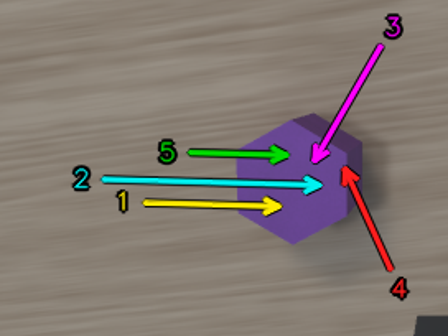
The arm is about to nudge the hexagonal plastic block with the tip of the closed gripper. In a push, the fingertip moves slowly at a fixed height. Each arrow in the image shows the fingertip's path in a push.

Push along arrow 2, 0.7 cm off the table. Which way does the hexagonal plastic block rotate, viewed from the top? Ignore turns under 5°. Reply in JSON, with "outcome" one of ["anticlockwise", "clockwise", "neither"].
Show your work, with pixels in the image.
The push goes from (104, 179) to (319, 185).
In the image, it goes mostly right.
The center of mass is at (303, 175). Projected to the push's height, it's at (309, 171).
The push's line passes below the center of mass.
Pushing right, below the center of mass, turns it counterclockwise.
Answer: {"outcome": "anticlockwise"}
